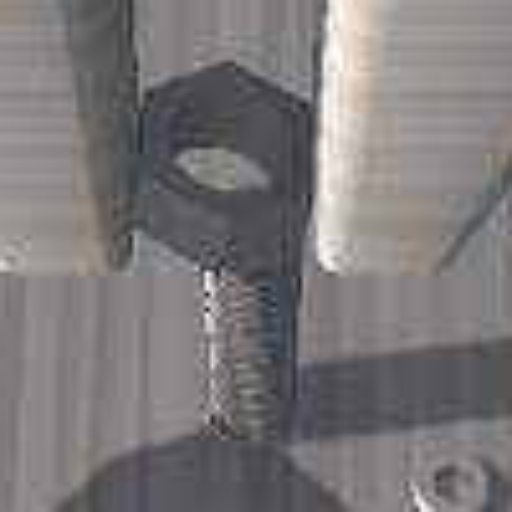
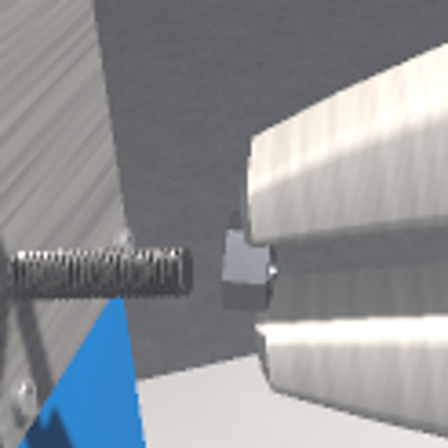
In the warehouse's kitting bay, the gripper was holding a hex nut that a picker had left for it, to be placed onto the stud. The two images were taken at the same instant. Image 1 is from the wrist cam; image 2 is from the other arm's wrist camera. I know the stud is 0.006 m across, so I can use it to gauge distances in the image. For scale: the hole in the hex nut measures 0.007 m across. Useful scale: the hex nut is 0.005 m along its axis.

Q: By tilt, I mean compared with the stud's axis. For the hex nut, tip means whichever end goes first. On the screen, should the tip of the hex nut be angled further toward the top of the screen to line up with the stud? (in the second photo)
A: No
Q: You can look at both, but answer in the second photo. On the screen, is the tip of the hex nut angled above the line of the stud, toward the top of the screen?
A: Yes
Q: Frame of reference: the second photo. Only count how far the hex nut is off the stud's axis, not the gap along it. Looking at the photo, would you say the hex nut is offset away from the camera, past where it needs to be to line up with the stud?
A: No
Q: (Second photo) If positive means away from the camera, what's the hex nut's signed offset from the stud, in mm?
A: -3 mm
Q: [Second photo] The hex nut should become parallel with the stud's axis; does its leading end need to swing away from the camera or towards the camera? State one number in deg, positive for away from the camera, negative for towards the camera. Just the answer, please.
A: 6.2
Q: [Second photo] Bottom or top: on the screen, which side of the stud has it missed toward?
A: top
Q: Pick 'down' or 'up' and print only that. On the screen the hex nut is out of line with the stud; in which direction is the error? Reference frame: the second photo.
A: up
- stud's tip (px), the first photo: [254, 225]
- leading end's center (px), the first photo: [216, 198]
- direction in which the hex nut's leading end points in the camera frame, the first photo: [-0.15, 0.43, 0.89]
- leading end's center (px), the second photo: [226, 259]
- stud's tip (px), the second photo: [187, 271]
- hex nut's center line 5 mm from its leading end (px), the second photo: [271, 263]
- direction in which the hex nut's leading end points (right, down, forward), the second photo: [-0.98, -0.09, 0.20]
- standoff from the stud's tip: 5 mm
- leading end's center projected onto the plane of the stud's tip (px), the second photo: [181, 260]
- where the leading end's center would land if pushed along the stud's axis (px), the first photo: [216, 251]
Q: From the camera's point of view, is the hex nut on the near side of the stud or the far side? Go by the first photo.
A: The near side.
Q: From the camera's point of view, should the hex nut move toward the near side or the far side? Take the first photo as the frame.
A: Toward the far side.
